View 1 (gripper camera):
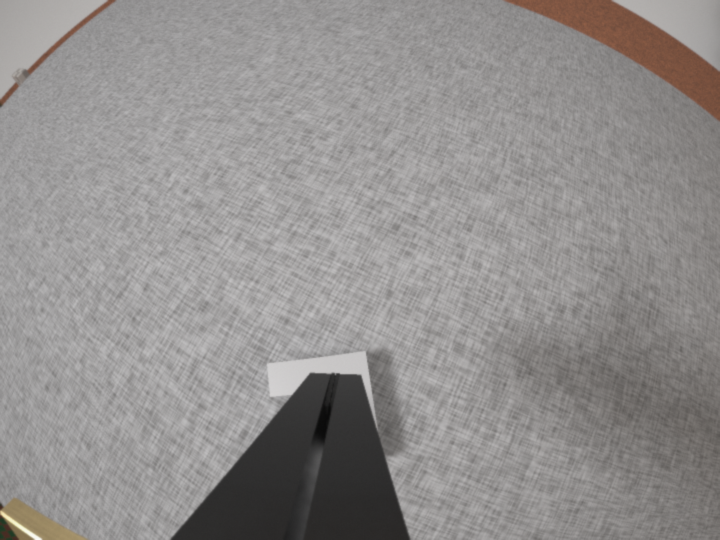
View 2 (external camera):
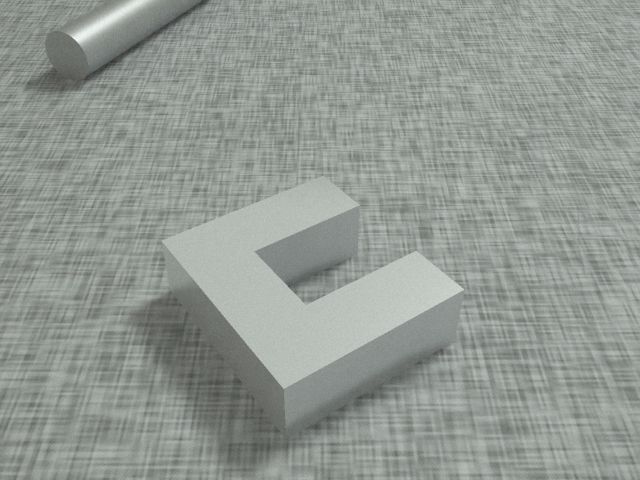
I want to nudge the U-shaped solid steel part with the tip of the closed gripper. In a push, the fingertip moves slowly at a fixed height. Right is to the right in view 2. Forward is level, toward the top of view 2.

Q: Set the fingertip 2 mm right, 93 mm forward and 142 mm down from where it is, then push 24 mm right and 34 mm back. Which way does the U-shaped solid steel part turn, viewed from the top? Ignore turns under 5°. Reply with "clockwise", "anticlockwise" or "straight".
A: clockwise
